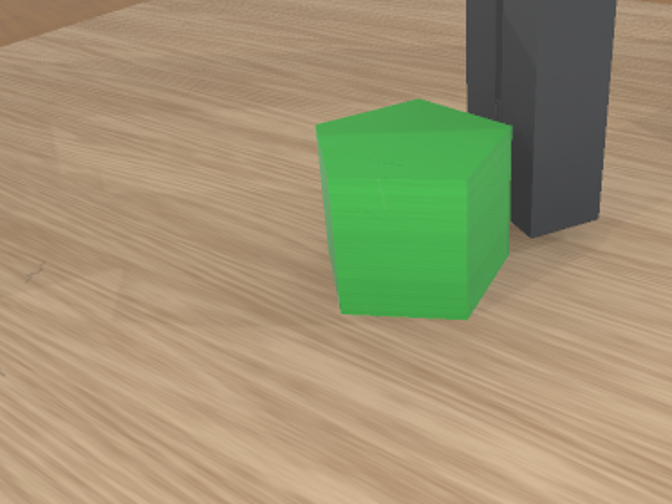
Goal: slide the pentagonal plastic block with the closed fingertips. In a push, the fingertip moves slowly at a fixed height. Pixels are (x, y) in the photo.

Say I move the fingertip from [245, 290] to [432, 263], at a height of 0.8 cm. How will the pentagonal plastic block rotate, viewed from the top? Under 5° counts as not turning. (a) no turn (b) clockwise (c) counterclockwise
c
